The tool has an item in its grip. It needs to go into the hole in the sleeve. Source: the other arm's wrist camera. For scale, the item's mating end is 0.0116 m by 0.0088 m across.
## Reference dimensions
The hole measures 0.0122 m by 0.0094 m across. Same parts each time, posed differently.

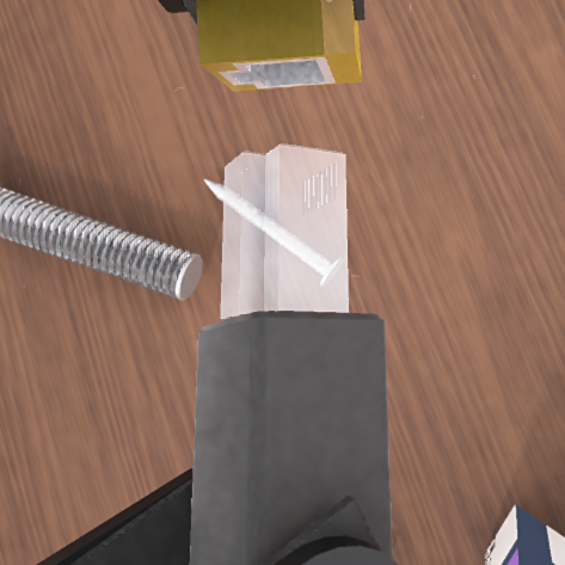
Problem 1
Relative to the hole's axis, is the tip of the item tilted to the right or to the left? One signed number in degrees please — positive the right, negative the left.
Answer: 4
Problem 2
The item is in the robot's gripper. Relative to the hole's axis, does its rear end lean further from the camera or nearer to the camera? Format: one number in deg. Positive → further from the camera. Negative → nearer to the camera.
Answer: -13
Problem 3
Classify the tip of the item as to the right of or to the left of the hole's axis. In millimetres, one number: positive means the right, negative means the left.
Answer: -0.7
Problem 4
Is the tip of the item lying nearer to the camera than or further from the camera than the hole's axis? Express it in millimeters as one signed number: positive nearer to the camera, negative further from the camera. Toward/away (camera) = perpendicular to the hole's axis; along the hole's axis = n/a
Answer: 7.4
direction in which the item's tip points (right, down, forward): [-0.03, -0.96, 0.29]

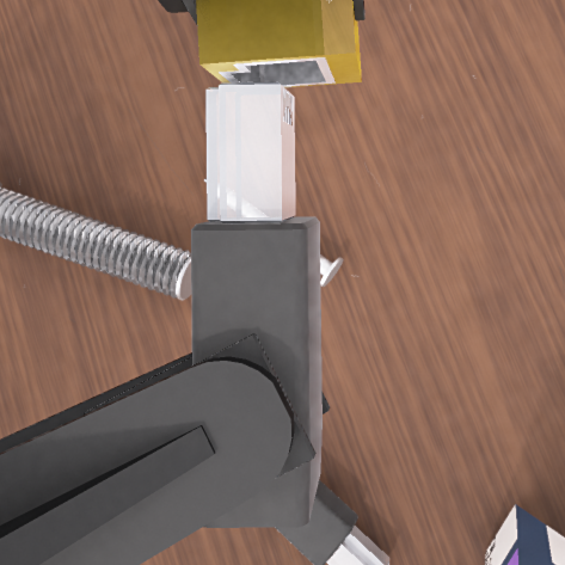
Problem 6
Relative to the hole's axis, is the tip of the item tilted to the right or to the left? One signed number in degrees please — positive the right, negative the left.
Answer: 3
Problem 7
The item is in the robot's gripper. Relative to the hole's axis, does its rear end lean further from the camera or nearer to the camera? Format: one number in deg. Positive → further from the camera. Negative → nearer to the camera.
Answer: 3
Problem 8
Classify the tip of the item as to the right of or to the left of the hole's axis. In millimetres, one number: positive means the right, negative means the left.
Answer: -3.4
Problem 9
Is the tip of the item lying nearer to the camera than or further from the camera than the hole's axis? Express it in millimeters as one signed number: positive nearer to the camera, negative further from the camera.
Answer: -5.1
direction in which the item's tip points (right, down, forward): [-0.01, -1.00, 0.02]

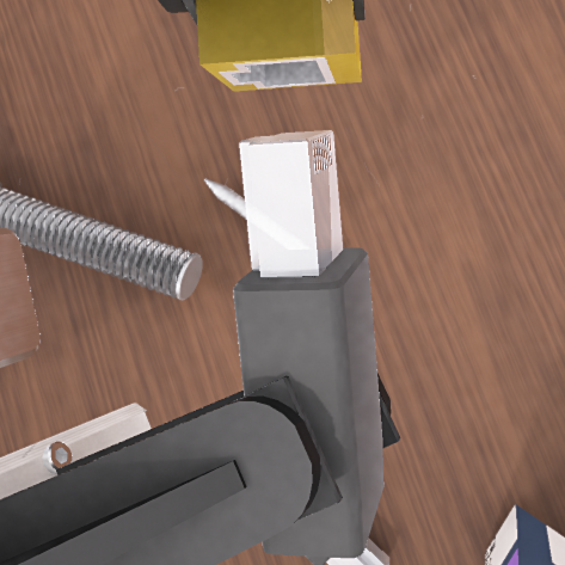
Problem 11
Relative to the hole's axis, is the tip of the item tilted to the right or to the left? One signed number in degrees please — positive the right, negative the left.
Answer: -2
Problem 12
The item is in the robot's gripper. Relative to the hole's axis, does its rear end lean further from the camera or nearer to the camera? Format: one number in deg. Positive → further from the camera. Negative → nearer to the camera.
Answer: 11
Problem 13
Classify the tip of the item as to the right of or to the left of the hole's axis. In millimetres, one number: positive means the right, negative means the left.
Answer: 0.0
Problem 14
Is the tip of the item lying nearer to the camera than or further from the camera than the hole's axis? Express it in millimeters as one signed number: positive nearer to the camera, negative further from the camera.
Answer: -4.2
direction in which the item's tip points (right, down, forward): [-0.08, -0.99, -0.13]
